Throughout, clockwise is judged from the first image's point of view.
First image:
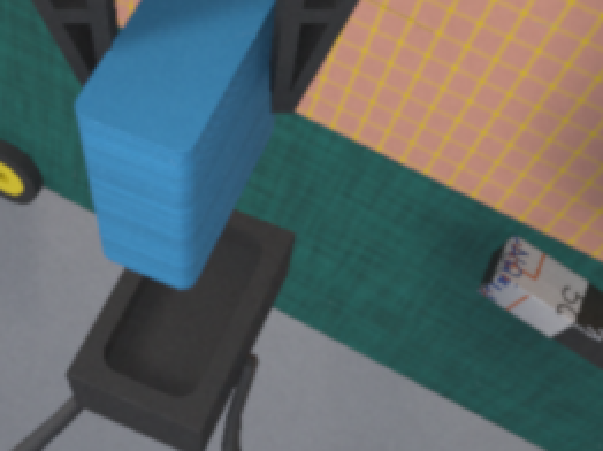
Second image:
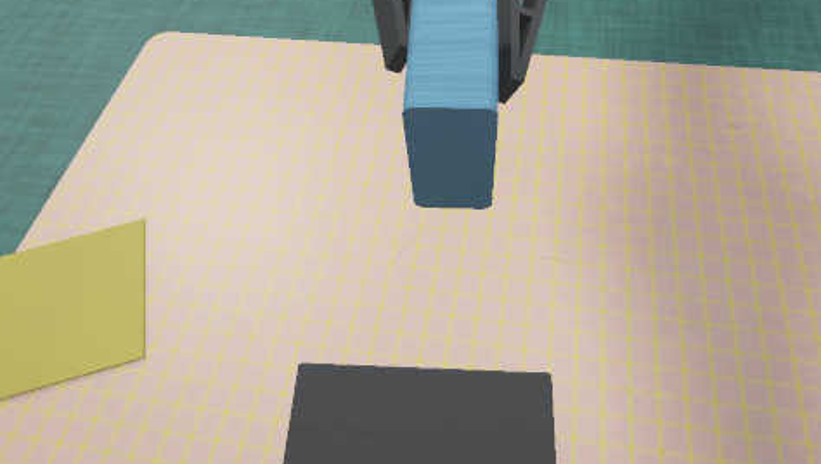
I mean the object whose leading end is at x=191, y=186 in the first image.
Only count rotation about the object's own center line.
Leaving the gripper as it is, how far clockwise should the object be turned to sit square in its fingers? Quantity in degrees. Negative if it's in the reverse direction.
-25

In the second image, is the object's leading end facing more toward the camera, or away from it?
toward
